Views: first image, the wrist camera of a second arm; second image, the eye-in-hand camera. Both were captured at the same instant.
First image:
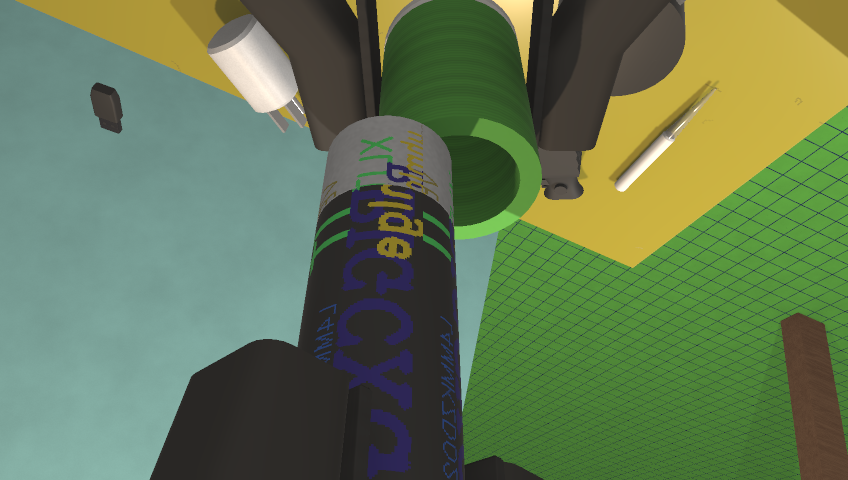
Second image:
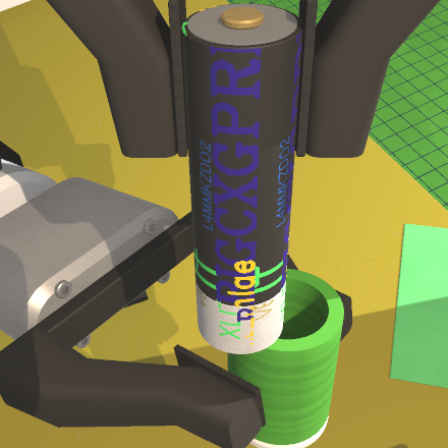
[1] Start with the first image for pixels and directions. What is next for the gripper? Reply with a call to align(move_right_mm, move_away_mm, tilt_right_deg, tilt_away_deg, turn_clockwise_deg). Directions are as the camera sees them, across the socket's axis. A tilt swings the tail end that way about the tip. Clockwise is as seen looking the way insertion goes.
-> align(10.2, 4.2, 0, 0, 0)
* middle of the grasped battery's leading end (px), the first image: (389, 164)
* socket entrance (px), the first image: (457, 184)
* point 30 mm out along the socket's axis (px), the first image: (466, 354)
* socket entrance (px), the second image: (285, 307)
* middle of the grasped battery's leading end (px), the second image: (240, 322)
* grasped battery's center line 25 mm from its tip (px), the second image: (240, 231)
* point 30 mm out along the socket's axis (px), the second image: (292, 195)
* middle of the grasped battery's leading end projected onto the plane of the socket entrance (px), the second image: (240, 323)
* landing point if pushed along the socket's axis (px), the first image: (389, 163)

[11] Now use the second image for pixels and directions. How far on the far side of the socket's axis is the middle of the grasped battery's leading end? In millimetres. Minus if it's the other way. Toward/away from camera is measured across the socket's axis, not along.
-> -5.6

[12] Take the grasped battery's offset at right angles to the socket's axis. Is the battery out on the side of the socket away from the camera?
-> No
